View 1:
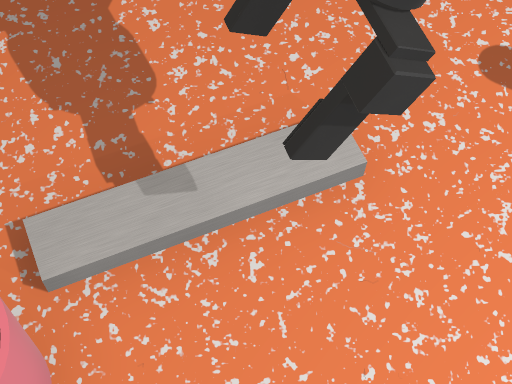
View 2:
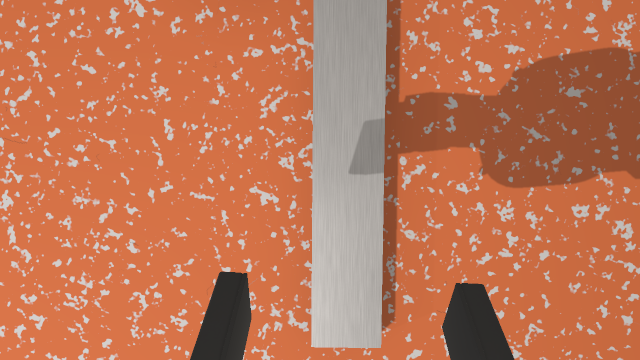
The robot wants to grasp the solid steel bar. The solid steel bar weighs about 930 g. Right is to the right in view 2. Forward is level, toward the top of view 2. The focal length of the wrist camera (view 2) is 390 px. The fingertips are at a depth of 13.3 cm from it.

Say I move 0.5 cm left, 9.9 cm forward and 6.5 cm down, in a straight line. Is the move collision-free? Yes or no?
Yes

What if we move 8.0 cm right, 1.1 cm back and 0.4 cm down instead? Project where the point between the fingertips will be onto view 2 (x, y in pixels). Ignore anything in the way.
(576, 328)

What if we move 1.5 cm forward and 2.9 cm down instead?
(344, 239)

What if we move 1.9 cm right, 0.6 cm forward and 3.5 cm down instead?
(387, 257)

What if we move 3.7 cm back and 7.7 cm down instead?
(340, 315)
